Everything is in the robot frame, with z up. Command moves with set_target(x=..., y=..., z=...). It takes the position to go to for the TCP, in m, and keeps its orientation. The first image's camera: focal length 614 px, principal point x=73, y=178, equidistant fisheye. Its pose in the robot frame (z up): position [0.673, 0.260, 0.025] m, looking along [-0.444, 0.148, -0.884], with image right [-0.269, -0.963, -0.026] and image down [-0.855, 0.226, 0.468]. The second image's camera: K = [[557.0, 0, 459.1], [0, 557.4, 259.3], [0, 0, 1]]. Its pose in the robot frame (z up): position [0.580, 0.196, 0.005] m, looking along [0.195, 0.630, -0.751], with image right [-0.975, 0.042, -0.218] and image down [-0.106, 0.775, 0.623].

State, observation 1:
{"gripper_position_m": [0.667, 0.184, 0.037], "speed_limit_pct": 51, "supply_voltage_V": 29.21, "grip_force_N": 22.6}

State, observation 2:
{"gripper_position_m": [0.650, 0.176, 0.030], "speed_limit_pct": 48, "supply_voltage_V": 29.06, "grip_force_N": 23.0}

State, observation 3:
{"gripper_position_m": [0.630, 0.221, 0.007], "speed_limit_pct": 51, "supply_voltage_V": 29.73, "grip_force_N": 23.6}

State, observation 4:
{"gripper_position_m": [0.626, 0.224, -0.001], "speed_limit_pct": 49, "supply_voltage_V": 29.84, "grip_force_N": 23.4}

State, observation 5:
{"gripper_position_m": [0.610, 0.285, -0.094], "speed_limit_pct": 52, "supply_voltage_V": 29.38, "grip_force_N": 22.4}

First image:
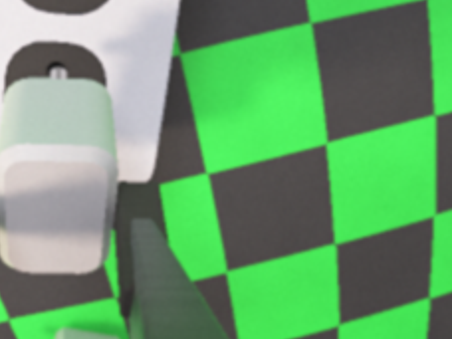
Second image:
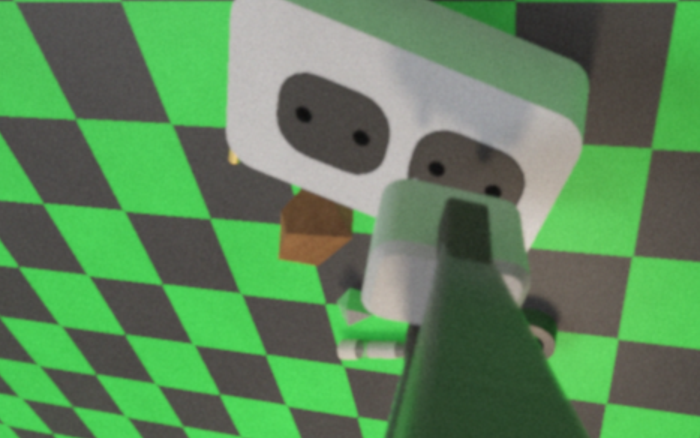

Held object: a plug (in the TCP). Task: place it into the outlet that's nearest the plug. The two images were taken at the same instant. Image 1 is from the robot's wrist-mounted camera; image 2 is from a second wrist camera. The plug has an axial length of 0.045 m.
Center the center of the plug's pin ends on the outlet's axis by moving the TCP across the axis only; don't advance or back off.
set_target(x=0.607, y=0.288, z=-0.094)

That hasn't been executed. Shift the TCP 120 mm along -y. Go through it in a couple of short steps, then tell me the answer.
Now at [0.610, 0.285, -0.094]
Move by [0.000, -0.120, 0.000]
x: 0.610 + 0.000 = 0.610
y: 0.285 - 0.120 = 0.165
z: -0.094 + 0.000 = -0.094
Answer: set_target(x=0.610, y=0.165, z=-0.094)

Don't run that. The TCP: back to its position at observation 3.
set_target(x=0.630, y=0.221, z=0.007)
